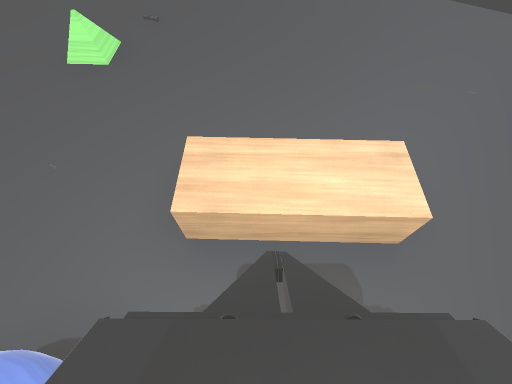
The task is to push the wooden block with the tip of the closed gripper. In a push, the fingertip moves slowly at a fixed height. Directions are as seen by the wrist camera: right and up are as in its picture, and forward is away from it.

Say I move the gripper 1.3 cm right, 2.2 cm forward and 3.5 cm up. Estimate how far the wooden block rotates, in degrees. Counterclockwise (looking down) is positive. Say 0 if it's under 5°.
0

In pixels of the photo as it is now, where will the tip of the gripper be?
(295, 186)

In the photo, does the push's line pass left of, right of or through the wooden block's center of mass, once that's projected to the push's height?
Through it

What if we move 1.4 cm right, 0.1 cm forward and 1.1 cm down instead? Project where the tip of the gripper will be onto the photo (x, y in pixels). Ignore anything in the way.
(304, 279)

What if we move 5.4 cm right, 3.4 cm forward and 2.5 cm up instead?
(357, 203)

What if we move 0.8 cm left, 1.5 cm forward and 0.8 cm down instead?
(259, 265)

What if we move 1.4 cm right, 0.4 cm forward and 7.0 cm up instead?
(302, 116)

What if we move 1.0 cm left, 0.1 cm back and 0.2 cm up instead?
(255, 254)
